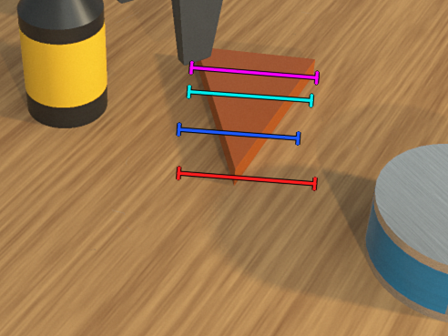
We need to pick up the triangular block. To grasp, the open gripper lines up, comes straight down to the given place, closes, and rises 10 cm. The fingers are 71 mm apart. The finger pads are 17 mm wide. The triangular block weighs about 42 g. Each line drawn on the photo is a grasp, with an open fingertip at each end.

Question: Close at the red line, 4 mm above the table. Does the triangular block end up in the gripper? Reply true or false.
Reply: true
